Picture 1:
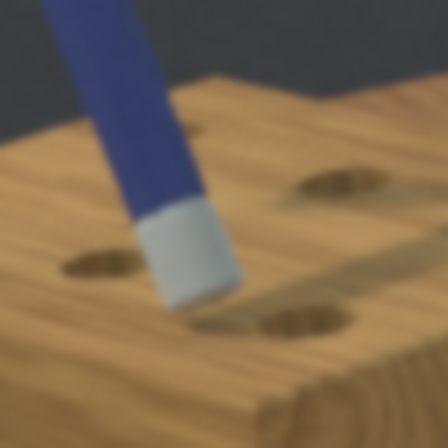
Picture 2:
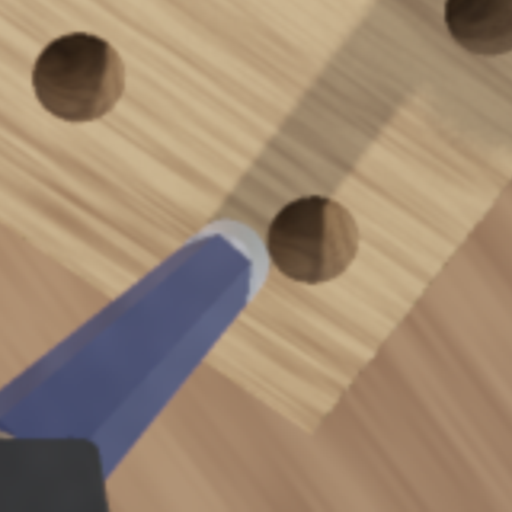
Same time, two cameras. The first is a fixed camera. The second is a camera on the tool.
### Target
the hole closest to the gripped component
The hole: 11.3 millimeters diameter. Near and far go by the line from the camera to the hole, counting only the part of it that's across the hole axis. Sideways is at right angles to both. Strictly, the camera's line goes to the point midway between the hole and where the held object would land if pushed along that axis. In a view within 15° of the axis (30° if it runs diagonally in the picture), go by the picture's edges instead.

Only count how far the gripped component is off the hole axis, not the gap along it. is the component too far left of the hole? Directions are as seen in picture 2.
yes
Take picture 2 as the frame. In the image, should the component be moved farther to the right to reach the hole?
Yes
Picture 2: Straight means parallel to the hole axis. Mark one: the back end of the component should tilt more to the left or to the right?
right
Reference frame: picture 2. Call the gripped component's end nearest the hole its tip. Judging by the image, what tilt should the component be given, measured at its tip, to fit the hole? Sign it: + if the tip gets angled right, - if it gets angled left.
-11.6°
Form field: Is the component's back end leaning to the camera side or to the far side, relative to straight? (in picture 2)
The back end leans 25.2° to the camera side.
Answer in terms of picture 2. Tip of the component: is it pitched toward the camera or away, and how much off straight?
Away, 25.2°
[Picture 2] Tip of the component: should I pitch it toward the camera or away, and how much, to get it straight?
Toward, 25.2°
